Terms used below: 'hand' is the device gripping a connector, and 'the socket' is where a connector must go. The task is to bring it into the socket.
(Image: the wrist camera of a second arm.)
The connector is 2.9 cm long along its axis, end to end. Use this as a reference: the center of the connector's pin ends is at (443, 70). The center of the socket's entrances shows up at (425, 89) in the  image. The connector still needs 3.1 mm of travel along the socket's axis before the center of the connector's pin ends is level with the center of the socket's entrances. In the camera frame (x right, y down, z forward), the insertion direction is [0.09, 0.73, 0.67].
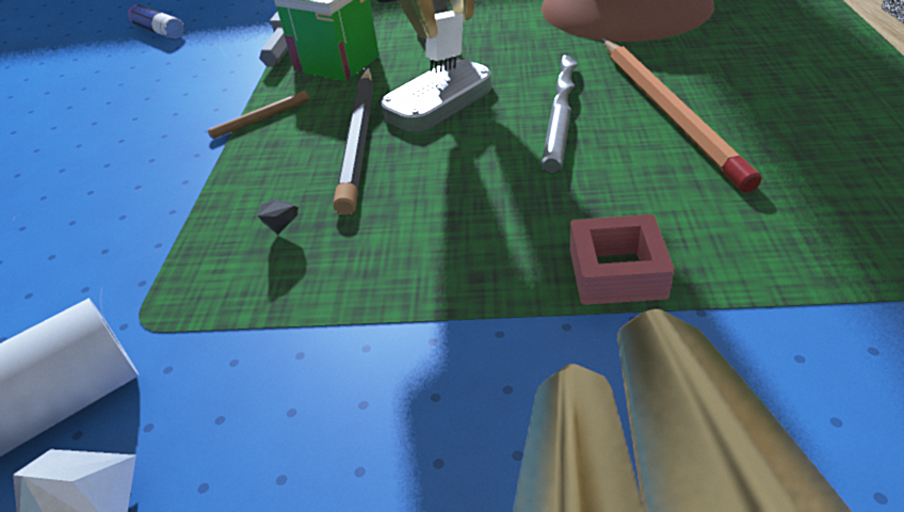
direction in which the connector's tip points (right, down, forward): [-0.05, 0.83, 0.56]
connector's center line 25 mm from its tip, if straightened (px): (438, 24)
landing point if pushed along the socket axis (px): (443, 75)
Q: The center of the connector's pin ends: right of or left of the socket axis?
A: right
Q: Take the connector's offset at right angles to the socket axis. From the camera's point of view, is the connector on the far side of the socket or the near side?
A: The far side
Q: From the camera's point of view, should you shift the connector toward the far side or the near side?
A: The near side
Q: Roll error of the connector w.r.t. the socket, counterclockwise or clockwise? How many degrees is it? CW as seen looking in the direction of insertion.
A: 0.0°
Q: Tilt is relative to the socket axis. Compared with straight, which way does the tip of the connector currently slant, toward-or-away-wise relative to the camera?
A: Toward the camera
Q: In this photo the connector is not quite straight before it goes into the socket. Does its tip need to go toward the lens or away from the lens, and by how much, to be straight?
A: Away from the lens, 7.9°
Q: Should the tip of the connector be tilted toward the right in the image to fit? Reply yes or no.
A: yes
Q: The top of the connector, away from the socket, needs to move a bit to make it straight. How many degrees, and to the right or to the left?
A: 8.6° to the left
